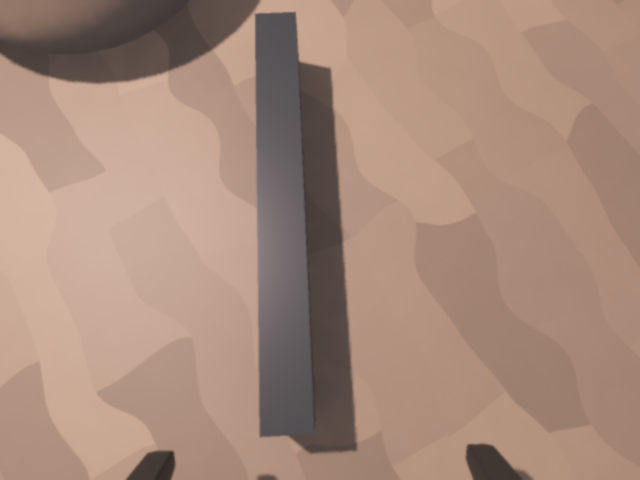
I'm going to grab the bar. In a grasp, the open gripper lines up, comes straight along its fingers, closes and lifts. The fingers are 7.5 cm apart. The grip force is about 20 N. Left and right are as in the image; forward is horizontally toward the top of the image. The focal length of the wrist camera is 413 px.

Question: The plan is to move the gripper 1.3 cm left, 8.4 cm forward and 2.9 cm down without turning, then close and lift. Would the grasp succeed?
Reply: Yes.

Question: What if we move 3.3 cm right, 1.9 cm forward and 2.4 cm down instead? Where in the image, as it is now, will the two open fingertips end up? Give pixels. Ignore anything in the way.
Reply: [305, 376] and [534, 371]

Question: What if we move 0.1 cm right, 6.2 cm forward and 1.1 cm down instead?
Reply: [206, 239] and [438, 235]

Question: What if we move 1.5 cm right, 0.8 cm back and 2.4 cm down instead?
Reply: [248, 466] and [490, 461]

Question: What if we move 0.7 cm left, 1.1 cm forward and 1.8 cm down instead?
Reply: [176, 406] and [421, 401]
